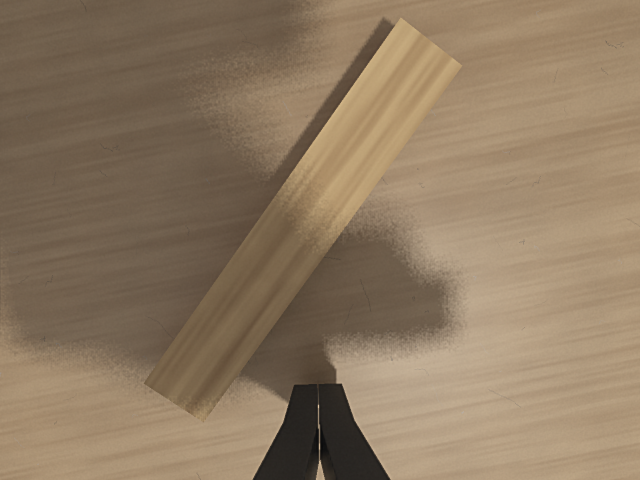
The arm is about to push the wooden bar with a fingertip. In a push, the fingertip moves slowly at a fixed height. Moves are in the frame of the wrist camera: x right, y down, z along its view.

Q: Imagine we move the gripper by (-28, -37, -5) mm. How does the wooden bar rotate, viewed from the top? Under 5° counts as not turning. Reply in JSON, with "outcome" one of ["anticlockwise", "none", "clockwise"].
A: {"outcome": "clockwise"}

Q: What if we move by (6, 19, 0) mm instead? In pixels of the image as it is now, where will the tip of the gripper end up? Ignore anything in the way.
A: (334, 456)
